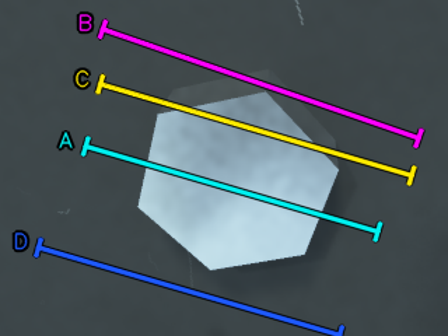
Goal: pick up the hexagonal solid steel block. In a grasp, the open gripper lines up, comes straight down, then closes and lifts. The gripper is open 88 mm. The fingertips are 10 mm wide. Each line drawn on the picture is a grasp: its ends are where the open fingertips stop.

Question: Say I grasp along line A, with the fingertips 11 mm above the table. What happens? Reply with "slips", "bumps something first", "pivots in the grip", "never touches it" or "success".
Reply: success
